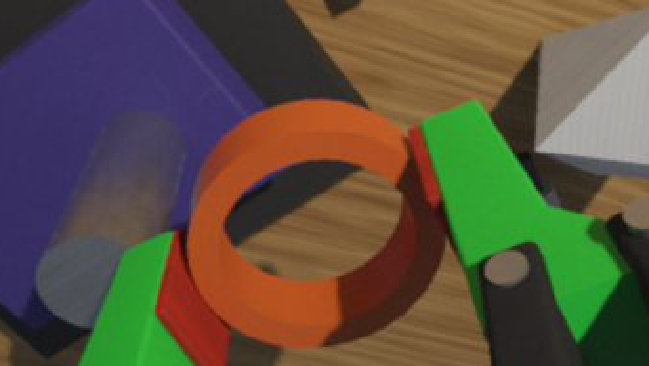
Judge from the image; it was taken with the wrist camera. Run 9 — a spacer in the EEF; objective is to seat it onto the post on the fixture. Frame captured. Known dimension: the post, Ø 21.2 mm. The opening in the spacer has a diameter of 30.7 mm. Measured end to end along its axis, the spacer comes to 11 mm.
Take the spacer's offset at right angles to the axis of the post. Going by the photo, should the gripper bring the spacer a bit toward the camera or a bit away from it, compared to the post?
A bit away from the camera, 25 mm.

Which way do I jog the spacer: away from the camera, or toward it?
away

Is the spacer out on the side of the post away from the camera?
No

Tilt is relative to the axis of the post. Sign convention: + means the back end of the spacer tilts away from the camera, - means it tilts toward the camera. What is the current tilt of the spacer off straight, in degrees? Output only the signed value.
-3

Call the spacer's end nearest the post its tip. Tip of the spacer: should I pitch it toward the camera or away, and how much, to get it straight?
Toward, 3°

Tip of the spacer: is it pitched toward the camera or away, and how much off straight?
Away, 3°

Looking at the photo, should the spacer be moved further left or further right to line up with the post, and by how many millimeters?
Further left, 35 mm

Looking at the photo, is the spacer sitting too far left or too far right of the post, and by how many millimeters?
Too far right, 35 mm

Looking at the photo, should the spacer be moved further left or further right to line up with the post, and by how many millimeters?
Further left, 35 mm

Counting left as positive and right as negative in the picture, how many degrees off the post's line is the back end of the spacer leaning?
-3°

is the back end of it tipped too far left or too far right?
right

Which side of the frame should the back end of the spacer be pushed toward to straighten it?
Left
